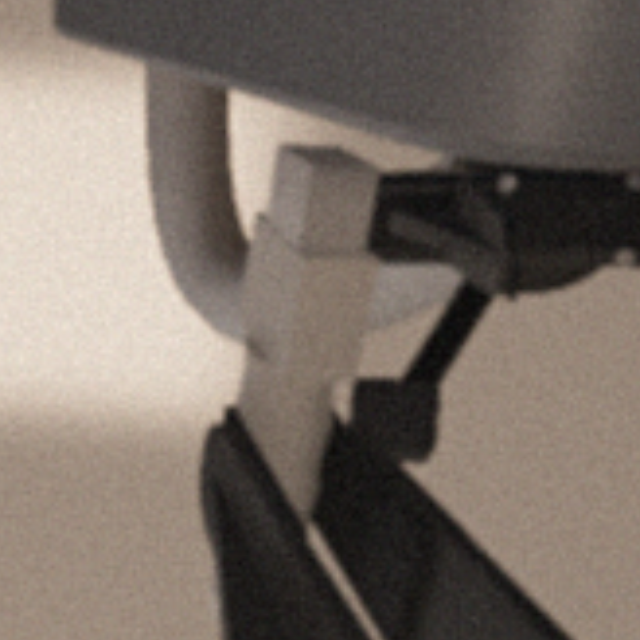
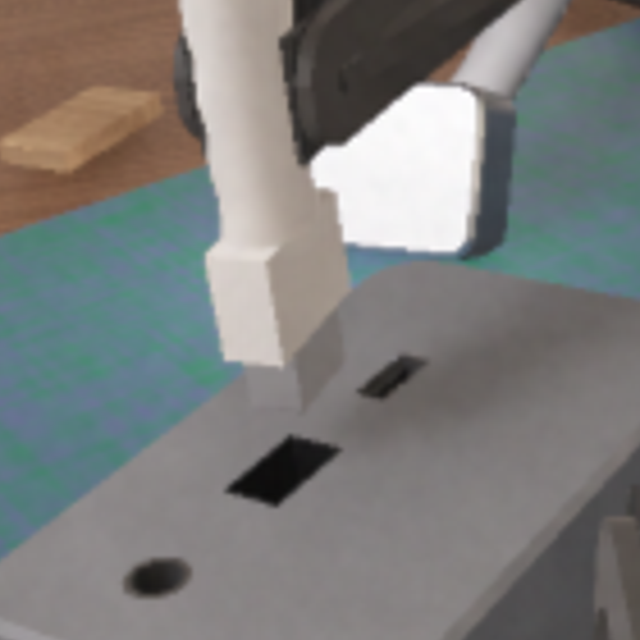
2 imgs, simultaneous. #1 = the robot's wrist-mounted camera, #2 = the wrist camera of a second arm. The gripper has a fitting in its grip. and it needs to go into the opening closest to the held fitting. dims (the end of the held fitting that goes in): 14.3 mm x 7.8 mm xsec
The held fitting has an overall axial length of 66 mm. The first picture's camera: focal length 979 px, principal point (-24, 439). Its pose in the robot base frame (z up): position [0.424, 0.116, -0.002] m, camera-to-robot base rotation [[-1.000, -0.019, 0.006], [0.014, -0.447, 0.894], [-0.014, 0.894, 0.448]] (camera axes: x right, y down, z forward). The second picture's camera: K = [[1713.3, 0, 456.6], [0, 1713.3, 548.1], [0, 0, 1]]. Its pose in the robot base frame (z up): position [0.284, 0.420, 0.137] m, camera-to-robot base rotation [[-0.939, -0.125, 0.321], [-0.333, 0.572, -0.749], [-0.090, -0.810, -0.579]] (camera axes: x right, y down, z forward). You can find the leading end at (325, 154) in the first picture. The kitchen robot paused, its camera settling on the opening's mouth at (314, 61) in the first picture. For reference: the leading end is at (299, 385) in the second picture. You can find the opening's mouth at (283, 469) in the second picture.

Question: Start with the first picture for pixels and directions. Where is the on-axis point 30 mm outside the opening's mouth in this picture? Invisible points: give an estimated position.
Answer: (277, 299)
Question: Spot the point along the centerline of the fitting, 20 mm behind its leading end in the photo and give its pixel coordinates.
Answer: (298, 314)
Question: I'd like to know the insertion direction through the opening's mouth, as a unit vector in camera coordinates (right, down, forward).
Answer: [0.01, -0.89, -0.45]
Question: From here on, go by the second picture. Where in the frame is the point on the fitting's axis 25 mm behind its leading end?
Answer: (272, 219)
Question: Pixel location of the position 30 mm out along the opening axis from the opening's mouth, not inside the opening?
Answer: (249, 275)
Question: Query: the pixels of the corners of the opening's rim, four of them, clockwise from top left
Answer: (221, 491), (290, 434), (344, 448), (277, 507)
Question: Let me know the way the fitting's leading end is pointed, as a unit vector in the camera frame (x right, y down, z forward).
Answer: [0.09, 0.81, 0.58]
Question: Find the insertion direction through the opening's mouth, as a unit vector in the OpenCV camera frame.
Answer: [0.09, 0.81, 0.58]
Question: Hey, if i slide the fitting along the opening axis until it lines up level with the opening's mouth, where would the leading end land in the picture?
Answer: (309, 444)
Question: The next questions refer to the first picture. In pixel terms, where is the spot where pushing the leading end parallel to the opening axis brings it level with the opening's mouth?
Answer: (340, 67)
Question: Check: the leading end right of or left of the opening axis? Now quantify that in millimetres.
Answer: 3 mm right
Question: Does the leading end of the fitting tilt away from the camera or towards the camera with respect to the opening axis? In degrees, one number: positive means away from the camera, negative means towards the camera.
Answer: 0
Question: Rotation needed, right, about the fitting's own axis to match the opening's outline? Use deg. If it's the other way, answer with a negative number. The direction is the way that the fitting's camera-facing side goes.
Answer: +11
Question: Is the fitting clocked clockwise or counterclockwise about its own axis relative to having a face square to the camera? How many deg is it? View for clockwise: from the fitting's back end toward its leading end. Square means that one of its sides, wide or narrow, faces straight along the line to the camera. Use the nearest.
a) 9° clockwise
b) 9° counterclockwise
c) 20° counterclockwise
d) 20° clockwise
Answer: d
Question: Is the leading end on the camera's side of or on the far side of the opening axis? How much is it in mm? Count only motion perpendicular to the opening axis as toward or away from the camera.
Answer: 6 mm to the camera's side
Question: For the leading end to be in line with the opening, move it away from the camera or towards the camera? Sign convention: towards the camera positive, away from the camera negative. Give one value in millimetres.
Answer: -6
